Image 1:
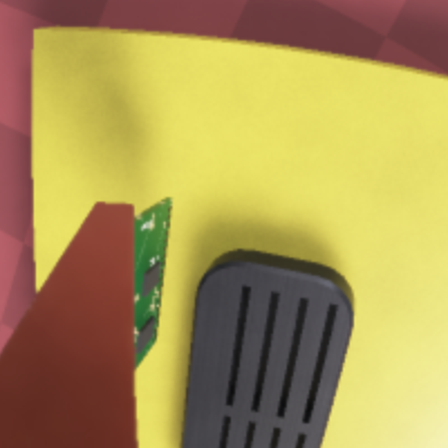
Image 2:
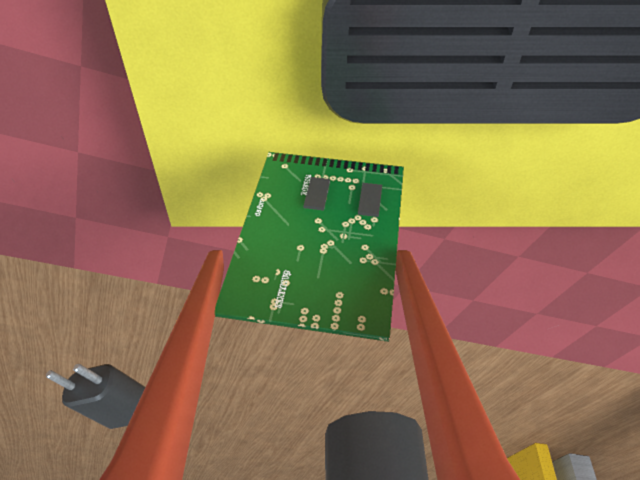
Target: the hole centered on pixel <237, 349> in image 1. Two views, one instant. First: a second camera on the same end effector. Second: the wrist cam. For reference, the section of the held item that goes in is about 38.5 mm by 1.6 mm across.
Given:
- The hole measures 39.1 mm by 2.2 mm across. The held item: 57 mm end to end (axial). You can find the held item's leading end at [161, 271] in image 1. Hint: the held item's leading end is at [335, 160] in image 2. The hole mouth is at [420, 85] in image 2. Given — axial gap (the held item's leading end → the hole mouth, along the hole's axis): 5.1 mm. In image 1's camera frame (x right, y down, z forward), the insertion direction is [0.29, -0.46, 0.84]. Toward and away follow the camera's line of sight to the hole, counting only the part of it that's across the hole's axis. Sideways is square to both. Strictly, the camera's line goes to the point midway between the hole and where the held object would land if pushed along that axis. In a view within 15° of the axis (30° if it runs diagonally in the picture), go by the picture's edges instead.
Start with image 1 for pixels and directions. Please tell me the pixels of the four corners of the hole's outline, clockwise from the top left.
[242, 285], [251, 287], [232, 406], [225, 404]
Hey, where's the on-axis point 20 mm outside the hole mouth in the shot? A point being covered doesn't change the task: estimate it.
[220, 391]
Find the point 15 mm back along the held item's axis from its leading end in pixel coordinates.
[145, 287]
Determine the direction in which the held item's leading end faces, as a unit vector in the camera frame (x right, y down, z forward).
[0.22, -0.32, 0.92]
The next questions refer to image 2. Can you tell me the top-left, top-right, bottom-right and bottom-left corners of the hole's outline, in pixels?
[345, 81], [497, 81], [495, 89], [345, 89]
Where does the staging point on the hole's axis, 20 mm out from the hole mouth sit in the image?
[431, 135]
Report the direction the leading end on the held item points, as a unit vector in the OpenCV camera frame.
[0.17, -0.73, 0.67]
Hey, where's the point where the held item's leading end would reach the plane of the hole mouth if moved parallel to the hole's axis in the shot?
[334, 148]
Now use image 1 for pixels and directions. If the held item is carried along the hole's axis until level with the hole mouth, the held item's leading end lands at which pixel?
[167, 263]
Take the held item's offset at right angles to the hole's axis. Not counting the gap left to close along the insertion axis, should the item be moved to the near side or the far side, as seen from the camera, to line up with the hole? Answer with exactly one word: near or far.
far
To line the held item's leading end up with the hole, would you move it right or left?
Right
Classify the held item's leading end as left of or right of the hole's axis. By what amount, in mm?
27.6 mm left
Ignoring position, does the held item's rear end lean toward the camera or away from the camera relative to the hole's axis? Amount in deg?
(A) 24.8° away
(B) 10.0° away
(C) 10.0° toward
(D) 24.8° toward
C
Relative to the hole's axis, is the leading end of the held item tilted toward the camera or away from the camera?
Away
